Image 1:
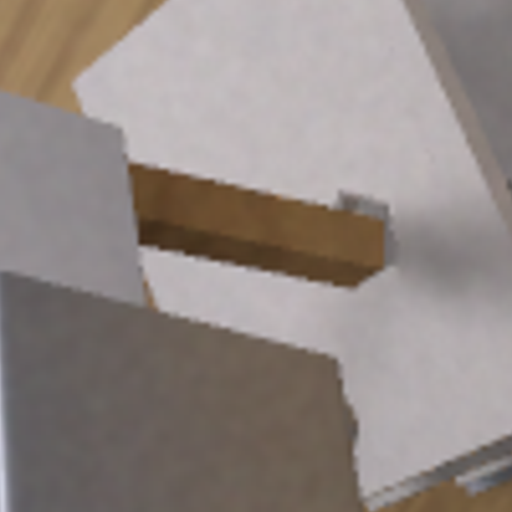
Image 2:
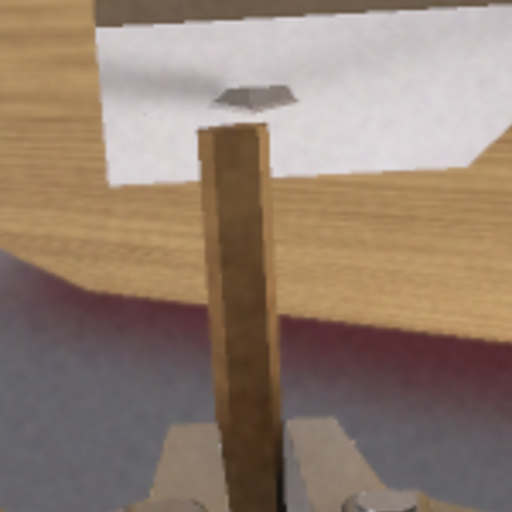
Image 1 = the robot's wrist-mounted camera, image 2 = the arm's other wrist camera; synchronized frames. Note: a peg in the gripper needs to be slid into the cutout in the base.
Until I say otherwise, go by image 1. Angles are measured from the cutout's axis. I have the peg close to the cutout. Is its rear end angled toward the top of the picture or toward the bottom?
Top

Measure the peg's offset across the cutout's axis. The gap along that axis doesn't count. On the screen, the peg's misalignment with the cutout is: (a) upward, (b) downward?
(b) downward

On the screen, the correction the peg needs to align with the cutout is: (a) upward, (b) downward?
(a) upward

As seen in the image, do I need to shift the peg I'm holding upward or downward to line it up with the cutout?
upward

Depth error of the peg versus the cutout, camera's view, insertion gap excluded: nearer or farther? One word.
nearer

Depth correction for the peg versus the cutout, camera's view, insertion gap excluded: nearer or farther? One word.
farther

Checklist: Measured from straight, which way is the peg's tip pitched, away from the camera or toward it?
The tip is pitched 8° toward the camera.
